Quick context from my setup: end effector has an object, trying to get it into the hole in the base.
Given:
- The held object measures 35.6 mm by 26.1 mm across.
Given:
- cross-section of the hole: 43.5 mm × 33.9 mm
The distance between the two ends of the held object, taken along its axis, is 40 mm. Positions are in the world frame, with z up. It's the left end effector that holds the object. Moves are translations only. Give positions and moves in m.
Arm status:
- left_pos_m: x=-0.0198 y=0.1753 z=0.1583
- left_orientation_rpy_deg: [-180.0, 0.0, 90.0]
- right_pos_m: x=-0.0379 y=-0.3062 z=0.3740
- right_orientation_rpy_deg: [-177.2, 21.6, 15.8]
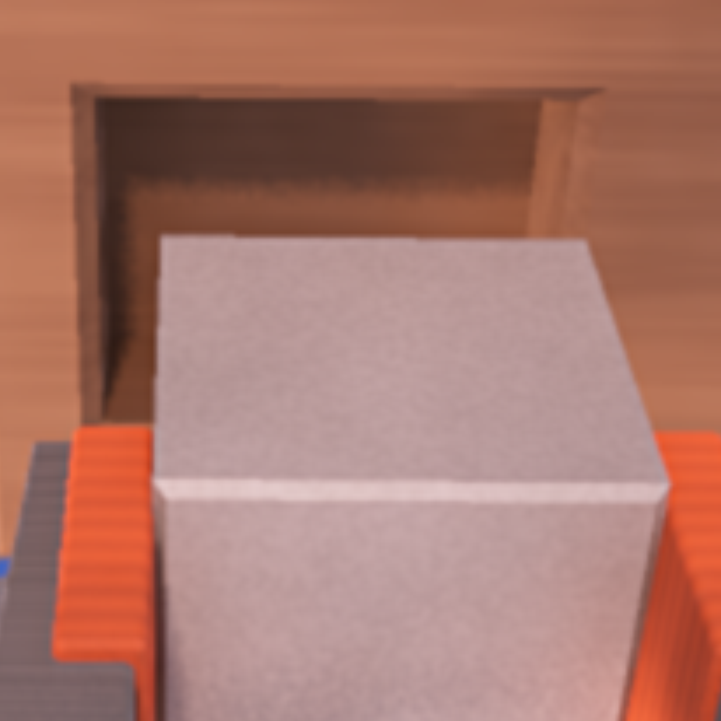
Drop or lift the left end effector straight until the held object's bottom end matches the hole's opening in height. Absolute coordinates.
x=-0.0198 y=0.1753 z=0.1435
